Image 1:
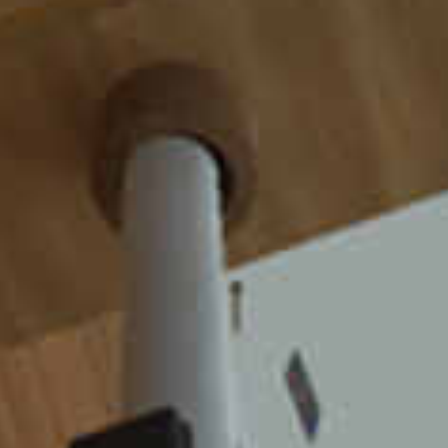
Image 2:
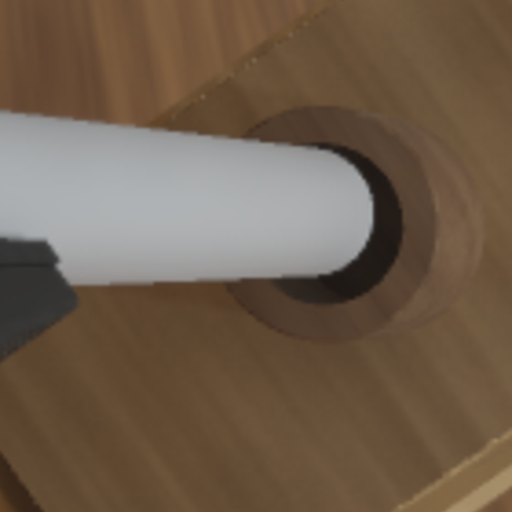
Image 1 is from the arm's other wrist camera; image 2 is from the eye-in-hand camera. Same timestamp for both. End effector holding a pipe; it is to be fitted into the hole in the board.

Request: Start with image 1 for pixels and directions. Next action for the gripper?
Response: Move the pipe 1.5 mm away from the camera. Then push it straight in.
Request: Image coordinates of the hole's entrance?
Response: [176, 184]
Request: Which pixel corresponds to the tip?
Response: [170, 176]
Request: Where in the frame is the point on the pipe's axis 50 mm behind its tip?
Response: [176, 398]
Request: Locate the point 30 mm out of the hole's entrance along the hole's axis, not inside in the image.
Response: [181, 305]
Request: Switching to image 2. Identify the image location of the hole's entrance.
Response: [322, 224]
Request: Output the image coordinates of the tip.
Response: [309, 211]
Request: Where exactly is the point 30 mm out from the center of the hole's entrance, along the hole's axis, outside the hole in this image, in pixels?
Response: [187, 218]
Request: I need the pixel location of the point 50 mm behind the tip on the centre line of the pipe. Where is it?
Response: [52, 202]
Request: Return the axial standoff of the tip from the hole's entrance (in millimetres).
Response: 0.2 mm
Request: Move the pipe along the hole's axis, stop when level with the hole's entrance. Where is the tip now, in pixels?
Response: [310, 211]
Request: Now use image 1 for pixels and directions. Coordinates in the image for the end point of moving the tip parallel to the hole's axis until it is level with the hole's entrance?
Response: [170, 175]
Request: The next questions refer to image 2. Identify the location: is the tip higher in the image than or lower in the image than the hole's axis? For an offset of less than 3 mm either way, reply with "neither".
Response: neither
